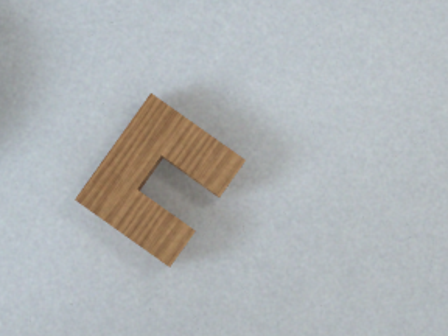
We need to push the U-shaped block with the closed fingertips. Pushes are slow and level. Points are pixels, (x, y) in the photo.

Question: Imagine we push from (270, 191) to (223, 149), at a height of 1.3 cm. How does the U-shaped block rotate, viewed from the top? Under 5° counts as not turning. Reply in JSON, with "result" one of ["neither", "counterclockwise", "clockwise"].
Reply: {"result": "counterclockwise"}
